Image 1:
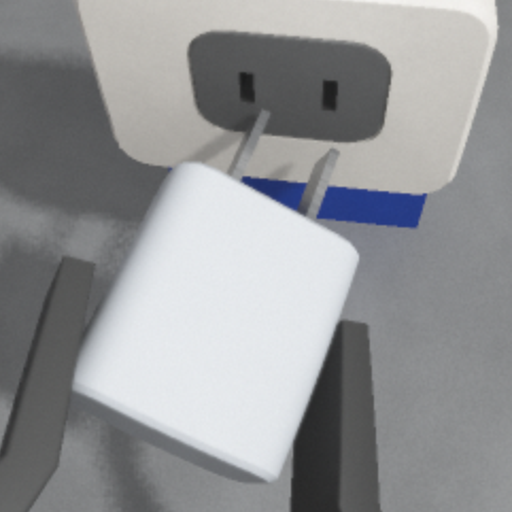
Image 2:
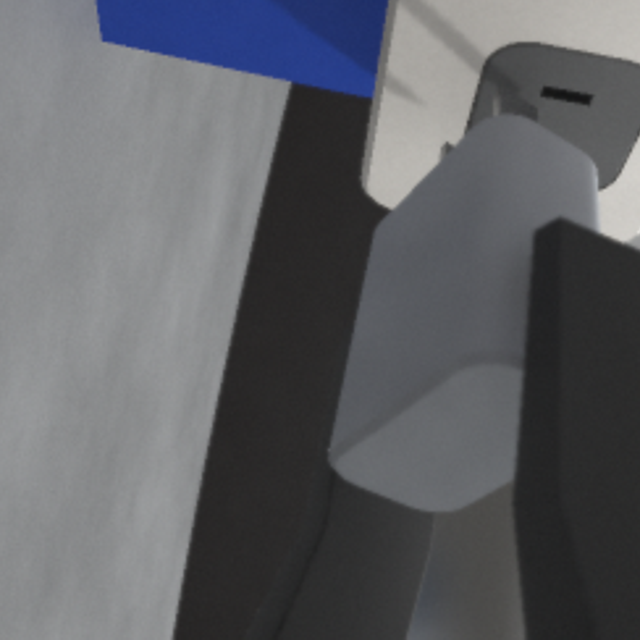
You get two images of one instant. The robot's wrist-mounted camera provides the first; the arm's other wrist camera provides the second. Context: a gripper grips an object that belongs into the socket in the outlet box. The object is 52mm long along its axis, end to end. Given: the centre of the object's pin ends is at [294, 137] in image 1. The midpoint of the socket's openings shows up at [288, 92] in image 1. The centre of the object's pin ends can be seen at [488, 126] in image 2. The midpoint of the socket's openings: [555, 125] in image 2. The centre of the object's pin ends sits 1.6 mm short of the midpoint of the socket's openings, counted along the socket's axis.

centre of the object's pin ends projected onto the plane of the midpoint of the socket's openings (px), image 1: [295, 129]

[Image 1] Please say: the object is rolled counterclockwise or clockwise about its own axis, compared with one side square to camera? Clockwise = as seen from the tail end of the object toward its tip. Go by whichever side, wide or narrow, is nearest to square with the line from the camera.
clockwise

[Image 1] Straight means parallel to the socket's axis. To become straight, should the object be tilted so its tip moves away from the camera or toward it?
It should be tilted so its tip moves away from the camera.
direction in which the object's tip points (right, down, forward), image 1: [0.39, -0.72, 0.57]
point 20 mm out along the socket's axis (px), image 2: [550, 243]

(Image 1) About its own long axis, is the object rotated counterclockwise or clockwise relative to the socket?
clockwise

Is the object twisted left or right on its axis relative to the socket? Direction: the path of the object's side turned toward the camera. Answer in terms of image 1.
right
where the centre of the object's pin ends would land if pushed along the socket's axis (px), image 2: [489, 118]

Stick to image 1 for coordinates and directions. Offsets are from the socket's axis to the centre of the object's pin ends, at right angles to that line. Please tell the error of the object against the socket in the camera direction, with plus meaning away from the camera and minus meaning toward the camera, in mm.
+9.2 mm

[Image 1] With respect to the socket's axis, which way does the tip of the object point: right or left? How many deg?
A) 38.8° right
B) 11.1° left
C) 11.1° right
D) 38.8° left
C

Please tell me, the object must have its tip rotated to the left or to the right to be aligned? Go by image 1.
To the left.
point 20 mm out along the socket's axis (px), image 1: [268, 204]
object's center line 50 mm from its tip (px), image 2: [461, 433]
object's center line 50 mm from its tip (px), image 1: [166, 429]

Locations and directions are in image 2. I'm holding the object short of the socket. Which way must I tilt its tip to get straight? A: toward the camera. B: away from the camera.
A

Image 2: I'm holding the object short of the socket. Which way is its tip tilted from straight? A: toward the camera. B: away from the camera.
B

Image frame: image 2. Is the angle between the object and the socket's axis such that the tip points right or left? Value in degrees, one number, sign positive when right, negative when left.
-1.1
